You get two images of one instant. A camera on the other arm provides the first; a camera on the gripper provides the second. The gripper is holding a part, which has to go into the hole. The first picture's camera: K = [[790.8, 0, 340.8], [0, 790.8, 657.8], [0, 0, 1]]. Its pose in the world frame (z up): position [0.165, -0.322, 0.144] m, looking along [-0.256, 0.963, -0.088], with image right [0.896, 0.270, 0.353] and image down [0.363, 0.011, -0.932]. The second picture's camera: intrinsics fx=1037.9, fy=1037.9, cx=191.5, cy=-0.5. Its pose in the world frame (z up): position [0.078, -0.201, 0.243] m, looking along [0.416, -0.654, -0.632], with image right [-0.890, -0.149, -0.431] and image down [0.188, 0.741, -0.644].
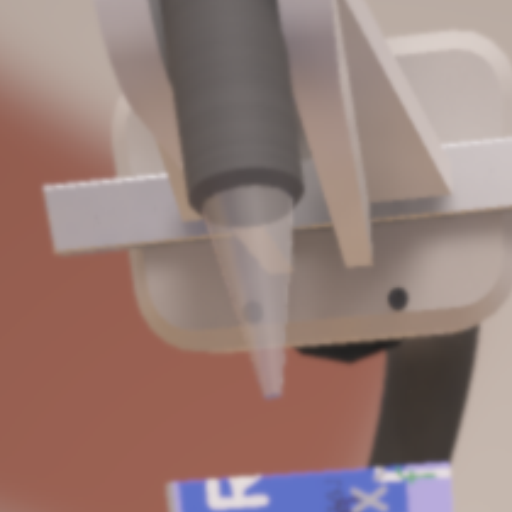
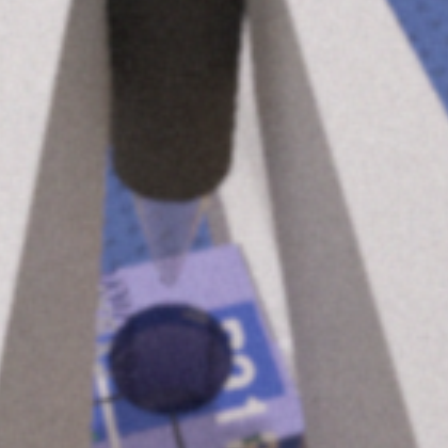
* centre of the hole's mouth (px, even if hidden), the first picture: [285, 487]
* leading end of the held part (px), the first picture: [272, 396]
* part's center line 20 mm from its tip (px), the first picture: [244, 180]
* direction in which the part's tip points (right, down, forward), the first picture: [0.12, 0.98, 0.13]
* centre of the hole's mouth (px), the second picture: [171, 356]
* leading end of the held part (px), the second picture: [168, 280]
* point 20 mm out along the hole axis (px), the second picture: [166, 235]
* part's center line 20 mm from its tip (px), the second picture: [172, 144]
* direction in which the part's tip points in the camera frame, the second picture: [-0.03, 0.78, 0.63]
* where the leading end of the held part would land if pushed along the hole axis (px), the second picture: [170, 328]
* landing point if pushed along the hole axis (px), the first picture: [281, 484]
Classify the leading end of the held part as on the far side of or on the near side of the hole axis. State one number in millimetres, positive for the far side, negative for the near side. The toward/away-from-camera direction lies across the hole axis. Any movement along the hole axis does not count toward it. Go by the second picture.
3.3
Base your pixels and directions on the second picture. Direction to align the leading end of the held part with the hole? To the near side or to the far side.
near side
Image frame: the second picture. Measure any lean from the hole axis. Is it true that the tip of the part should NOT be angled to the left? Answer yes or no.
yes
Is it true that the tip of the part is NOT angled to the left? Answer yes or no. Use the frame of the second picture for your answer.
no
